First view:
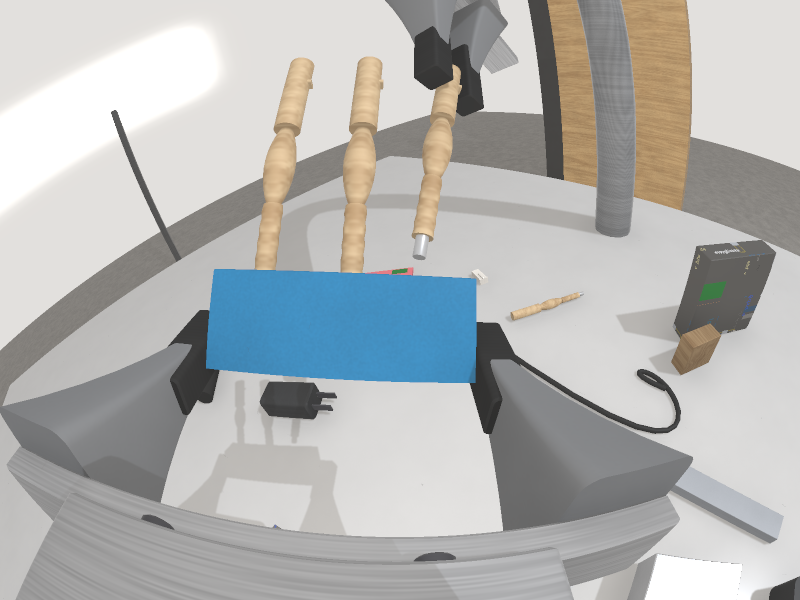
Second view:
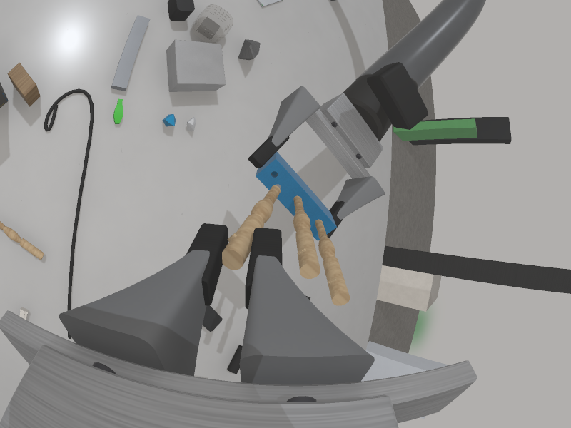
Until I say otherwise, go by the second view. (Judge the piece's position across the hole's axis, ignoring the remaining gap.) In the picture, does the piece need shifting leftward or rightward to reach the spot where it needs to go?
It needs shifting leftward.
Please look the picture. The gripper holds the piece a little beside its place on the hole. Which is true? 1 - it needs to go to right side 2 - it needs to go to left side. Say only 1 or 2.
2
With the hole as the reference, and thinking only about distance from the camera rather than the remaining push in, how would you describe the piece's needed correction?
Closer to the camera
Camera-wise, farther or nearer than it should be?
Farther
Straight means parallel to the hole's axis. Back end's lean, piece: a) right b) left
b
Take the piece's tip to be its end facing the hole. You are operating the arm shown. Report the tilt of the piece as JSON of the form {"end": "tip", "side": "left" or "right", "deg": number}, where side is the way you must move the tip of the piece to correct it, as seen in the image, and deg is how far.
{"end": "tip", "side": "left", "deg": 11}
